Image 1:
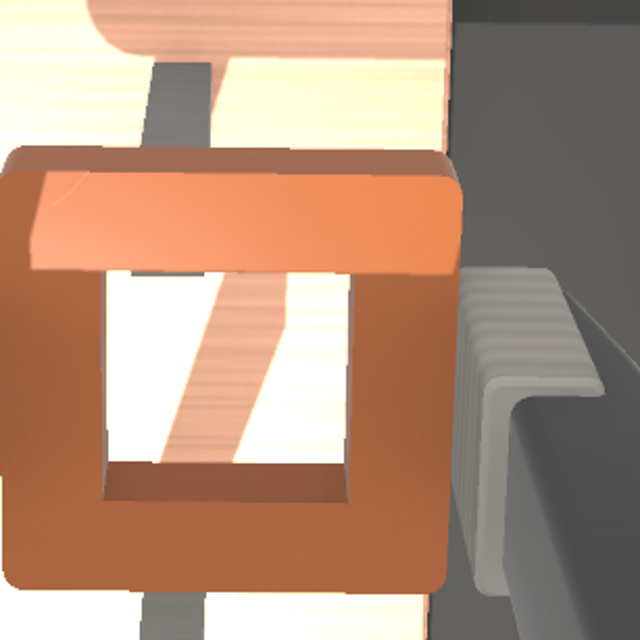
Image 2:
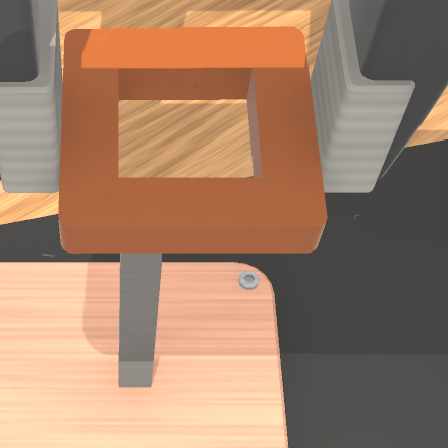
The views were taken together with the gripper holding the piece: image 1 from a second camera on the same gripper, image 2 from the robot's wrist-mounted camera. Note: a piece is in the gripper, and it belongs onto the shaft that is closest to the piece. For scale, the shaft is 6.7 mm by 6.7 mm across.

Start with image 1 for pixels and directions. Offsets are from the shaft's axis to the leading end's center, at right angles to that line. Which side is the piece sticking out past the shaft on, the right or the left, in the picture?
right
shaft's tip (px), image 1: (167, 242)
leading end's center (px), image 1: (227, 353)
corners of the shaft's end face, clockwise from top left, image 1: (130, 207), (204, 207), (204, 277), (130, 277)
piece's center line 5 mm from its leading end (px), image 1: (226, 380)
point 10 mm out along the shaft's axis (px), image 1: (163, 284)
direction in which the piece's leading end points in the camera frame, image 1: [0.00, -0.25, 0.97]
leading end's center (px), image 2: (184, 151)
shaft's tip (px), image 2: (140, 244)
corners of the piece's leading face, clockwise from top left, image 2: (66, 60), (295, 59), (318, 254), (60, 254)
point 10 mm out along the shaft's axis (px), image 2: (142, 209)
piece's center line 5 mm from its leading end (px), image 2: (187, 128)
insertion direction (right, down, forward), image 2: [0.02, 0.48, 0.88]
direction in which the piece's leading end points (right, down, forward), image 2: [0.02, 0.48, 0.88]
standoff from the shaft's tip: 24.4 mm
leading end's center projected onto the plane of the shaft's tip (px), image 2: (174, 244)
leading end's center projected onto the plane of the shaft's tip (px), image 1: (228, 243)
